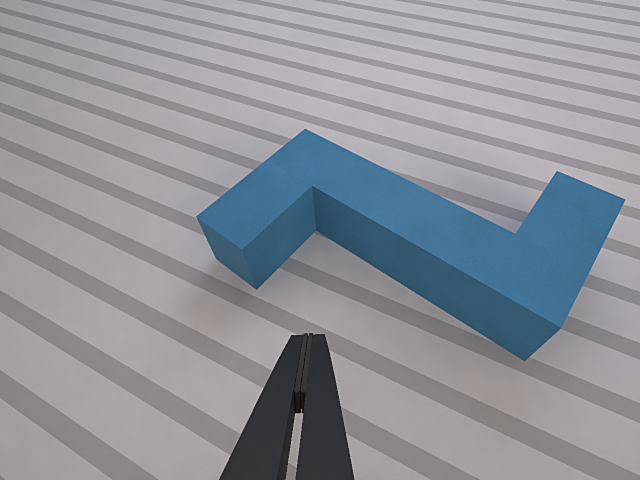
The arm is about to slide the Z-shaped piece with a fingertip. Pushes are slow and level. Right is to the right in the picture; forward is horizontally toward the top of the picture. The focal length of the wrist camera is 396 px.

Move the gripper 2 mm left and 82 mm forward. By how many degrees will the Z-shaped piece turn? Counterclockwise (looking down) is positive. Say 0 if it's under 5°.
-15

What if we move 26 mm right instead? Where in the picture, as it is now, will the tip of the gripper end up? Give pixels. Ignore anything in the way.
[376, 340]
